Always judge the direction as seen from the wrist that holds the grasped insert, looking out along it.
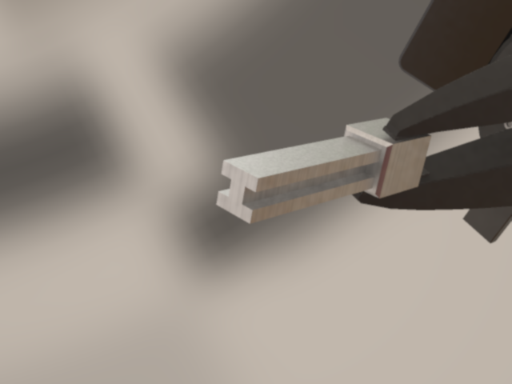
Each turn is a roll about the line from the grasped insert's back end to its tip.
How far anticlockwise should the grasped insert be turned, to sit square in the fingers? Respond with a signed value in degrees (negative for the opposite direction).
18
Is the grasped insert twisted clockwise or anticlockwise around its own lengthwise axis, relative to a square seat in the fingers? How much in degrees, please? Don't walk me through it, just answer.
clockwise, 18 degrees
